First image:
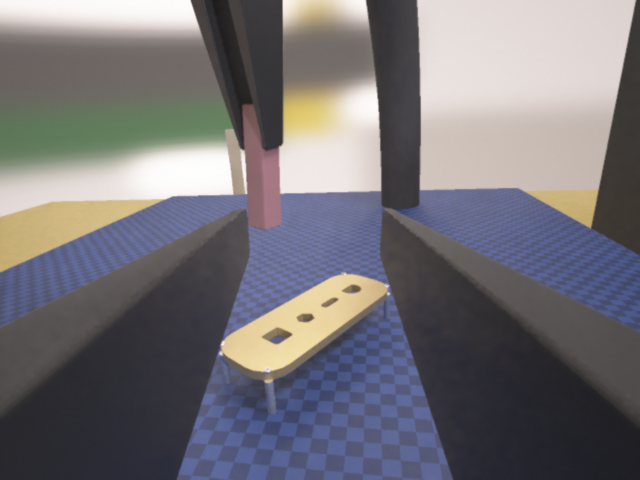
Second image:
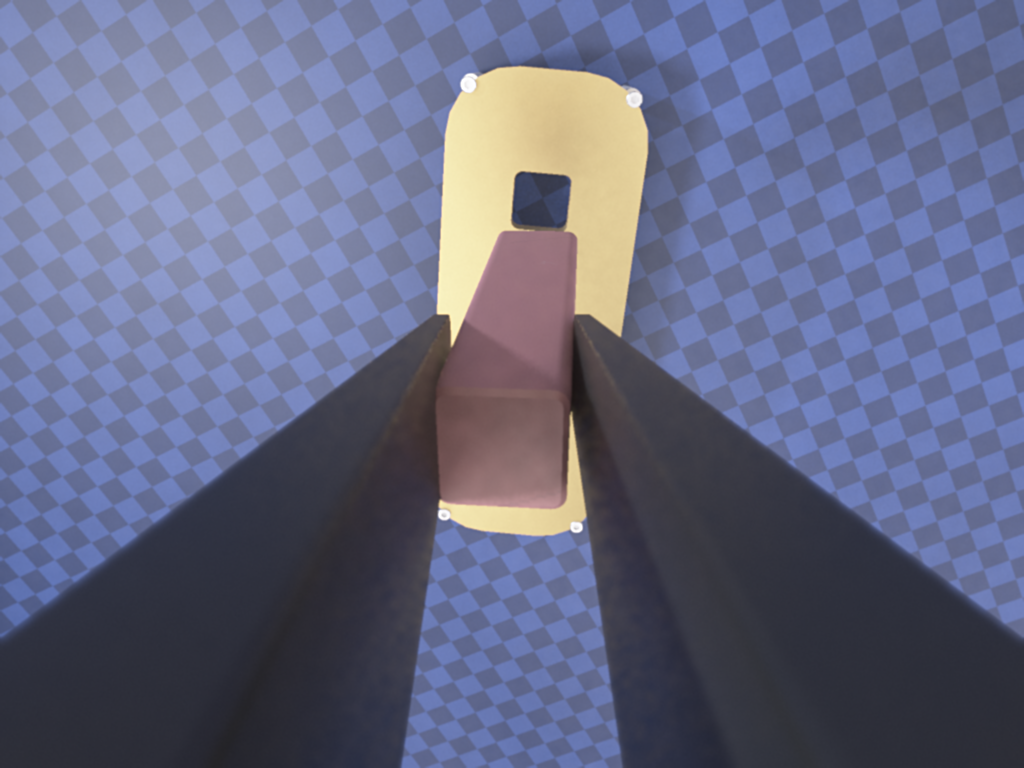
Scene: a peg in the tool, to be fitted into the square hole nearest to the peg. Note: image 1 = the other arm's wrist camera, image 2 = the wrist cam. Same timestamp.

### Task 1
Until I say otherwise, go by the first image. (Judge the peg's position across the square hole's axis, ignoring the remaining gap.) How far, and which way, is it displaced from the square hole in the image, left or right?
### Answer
0.7 mm left
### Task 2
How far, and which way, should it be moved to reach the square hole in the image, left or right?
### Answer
0.7 mm right
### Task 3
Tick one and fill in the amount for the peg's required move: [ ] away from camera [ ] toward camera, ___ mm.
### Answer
Away from camera, 0.7 mm
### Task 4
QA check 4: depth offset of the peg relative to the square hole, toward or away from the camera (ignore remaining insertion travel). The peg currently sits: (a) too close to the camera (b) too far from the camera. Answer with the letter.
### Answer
a
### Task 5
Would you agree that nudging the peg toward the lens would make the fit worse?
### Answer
Yes
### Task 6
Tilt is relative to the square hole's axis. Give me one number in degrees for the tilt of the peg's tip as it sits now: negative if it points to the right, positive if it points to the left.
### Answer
+3°
